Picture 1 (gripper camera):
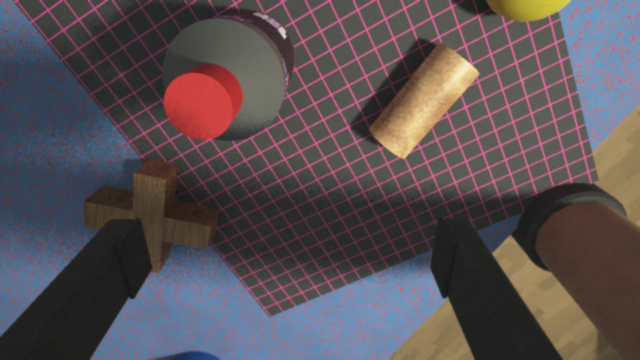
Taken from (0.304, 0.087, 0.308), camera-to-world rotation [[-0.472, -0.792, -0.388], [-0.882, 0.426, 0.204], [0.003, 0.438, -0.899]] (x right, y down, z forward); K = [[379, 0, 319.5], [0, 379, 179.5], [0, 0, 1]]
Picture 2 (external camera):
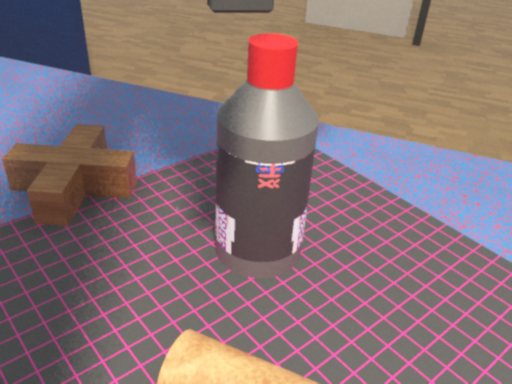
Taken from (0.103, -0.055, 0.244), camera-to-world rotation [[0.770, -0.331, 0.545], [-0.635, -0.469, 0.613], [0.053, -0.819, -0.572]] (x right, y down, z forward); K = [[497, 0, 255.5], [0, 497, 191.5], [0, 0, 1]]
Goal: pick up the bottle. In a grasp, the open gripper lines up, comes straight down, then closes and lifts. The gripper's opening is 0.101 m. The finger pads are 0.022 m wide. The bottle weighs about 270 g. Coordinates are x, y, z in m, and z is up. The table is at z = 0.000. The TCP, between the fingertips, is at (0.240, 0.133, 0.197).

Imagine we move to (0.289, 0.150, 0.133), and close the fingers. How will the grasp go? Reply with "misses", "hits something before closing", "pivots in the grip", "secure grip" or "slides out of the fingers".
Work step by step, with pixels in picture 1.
Open fingertips: (105, 99) and (324, 98)
Their height above the table: 0.133 m
Way in: clear.
The fingers overlap it by 0.021 m from their tips.
Width at the pads: 0.027 m
Once gripped, the pads press on it head-on.
Weight: about 270 g
Center of mass: (239, 69), 0.002 m horizontally from the middle of where it's gripped
The pads can hold that.
Answer: secure grip

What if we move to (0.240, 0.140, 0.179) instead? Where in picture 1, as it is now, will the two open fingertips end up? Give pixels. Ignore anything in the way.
(151, 224) and (405, 223)

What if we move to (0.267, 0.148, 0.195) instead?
(61, 197) and (360, 197)

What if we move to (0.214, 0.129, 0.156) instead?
(223, 227) and (436, 227)

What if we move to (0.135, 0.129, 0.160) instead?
(305, 340) and (490, 339)
